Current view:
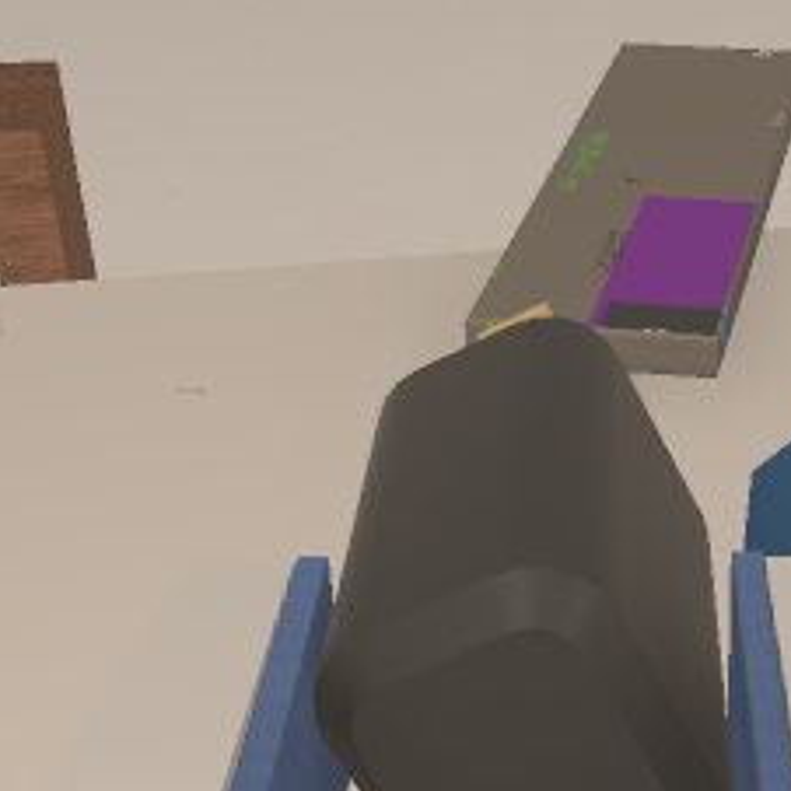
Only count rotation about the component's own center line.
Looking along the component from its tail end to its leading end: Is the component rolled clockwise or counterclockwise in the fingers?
counterclockwise

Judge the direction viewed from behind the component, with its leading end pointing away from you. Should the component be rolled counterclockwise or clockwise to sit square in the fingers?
clockwise

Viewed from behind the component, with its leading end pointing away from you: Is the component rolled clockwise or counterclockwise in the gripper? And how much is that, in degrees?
26° counterclockwise

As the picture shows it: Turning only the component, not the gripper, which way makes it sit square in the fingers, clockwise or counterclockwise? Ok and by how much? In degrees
26° clockwise
